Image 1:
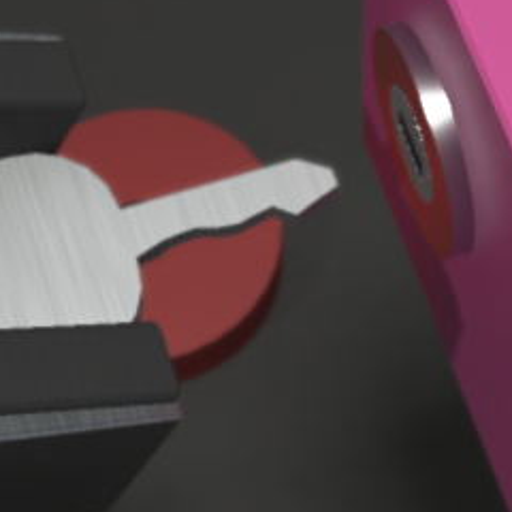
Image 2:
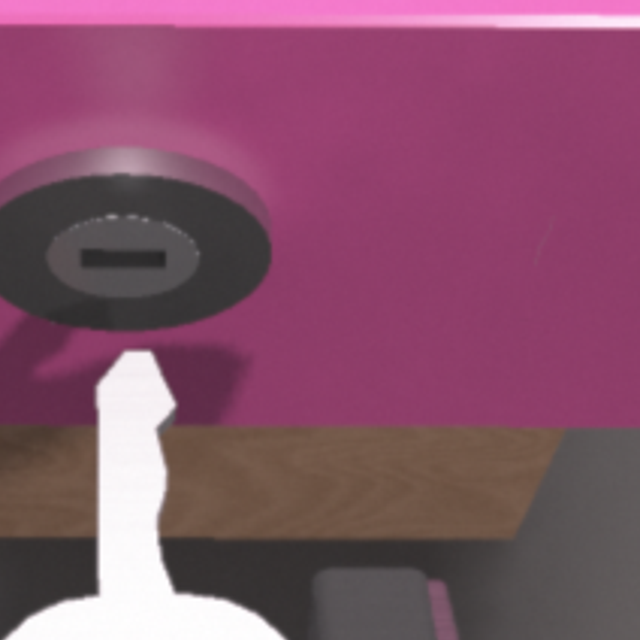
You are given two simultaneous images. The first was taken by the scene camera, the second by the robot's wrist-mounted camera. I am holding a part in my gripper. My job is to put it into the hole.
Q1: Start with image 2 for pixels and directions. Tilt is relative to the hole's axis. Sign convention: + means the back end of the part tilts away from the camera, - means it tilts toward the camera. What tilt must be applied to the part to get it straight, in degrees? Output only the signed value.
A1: +2

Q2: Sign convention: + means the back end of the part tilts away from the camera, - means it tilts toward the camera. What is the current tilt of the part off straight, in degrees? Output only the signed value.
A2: -2

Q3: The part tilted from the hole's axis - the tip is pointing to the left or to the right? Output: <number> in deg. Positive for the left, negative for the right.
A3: 1

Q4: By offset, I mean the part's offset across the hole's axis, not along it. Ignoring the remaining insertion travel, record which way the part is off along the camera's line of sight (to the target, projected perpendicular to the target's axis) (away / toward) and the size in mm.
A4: Away, 0.9 mm

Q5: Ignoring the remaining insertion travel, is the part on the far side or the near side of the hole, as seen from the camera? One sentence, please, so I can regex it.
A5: It is on the far side.

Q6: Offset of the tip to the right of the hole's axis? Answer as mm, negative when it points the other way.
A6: 1.2
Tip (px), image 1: (333, 182)
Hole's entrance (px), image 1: (411, 144)
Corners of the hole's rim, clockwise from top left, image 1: (399, 108), (423, 165), (422, 179), (399, 123)
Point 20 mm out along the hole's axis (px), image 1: (220, 200)
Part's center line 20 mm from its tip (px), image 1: (142, 238)
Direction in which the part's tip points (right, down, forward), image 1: [0.95, -0.27, 0.16]
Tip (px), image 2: (138, 359)
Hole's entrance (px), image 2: (123, 258)
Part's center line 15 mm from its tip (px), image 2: (141, 528)
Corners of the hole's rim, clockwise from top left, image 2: (79, 248), (166, 249), (165, 268), (80, 267)
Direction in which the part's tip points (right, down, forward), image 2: [-0.02, -0.93, 0.36]
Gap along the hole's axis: 8.6 mm
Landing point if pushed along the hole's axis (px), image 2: (138, 264)
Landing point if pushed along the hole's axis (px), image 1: (415, 158)
